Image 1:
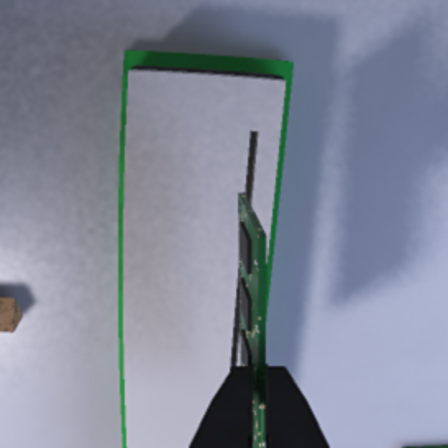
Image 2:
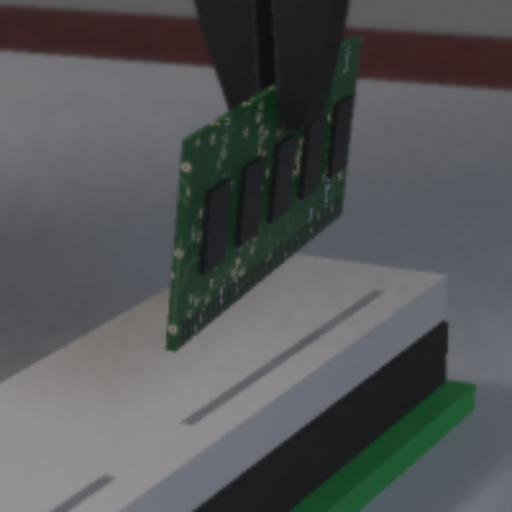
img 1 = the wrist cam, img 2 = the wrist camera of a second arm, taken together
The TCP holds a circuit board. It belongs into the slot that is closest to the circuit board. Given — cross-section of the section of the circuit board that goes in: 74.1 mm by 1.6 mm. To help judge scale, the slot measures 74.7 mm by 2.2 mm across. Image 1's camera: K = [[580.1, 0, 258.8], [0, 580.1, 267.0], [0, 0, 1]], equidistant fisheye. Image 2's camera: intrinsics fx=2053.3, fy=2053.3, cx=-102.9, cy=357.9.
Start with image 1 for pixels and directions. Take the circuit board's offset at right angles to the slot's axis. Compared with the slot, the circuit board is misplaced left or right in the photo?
Left
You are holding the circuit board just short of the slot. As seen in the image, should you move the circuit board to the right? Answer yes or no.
Yes
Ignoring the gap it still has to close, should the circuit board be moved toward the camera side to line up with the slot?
Yes
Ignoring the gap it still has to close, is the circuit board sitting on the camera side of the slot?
No
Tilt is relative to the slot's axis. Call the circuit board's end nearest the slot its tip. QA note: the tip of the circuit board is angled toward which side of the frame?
Left
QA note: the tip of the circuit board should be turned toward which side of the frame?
Right
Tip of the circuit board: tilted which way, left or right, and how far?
5° to the left
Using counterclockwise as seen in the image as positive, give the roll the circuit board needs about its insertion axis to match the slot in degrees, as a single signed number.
-5
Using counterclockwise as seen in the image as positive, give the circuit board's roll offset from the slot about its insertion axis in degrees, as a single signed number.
5
